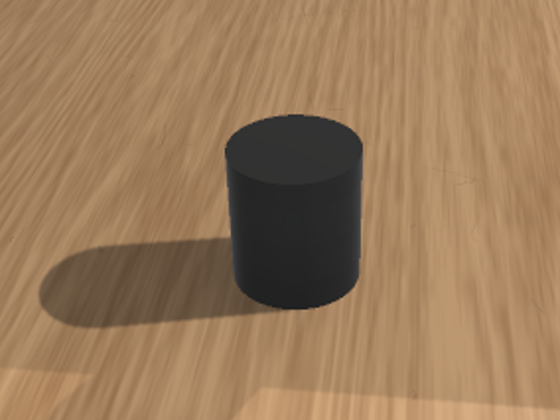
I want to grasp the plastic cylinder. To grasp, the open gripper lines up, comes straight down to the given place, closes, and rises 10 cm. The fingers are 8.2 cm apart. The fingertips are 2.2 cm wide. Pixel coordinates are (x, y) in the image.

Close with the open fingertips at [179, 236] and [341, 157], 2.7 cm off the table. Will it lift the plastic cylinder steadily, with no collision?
Yes.
